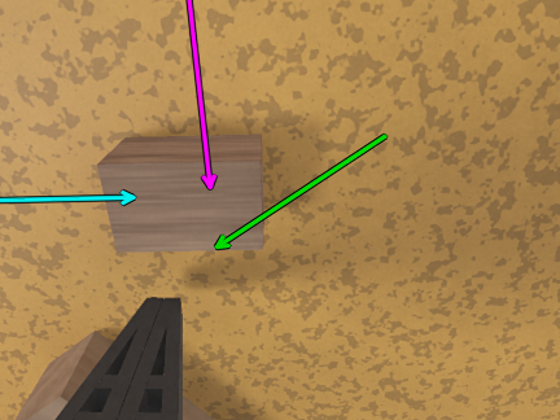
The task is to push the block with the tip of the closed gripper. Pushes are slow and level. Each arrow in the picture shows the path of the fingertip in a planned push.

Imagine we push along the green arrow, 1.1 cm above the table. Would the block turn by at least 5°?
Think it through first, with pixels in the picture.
The push goes from (384, 136) to (217, 246).
In the picture, it goes mostly left.
The center of mass is at (191, 191). Projected to the push's height, it's at (189, 196).
The push's line passes below the center of mass.
Pushing left, below the center of mass, turns it clockwise.
Answer: Yes
